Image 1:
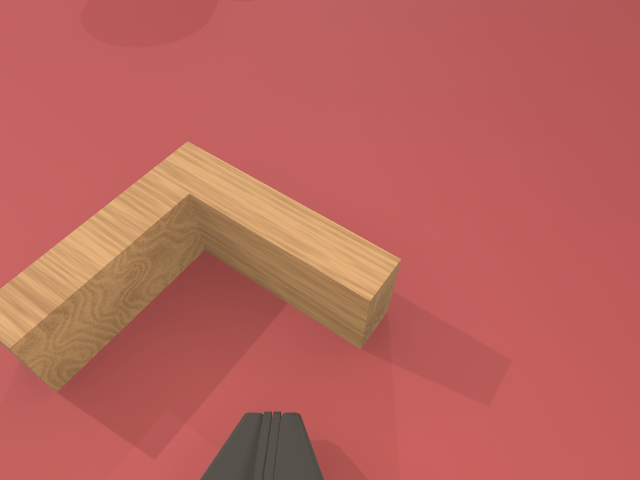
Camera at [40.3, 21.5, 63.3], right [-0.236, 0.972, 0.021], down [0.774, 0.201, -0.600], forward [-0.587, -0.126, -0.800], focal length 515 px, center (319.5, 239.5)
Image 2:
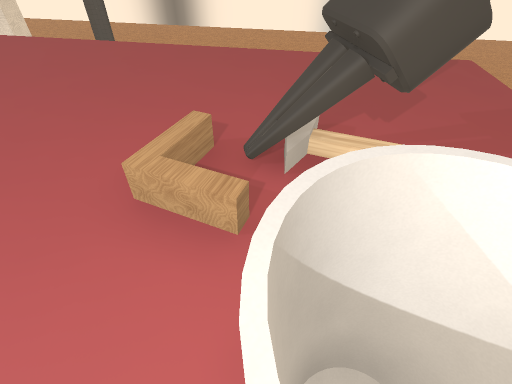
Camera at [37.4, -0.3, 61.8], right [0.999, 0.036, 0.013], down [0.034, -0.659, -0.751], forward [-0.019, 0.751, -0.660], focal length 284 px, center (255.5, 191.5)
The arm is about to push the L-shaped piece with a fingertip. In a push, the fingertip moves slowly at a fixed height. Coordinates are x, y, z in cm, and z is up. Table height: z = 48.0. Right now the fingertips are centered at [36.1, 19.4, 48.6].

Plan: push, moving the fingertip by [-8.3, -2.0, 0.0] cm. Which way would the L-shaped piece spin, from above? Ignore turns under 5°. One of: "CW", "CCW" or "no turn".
CCW

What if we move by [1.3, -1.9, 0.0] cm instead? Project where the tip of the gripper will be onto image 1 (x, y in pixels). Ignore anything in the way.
[192, 450]

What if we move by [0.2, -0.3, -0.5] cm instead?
[262, 433]
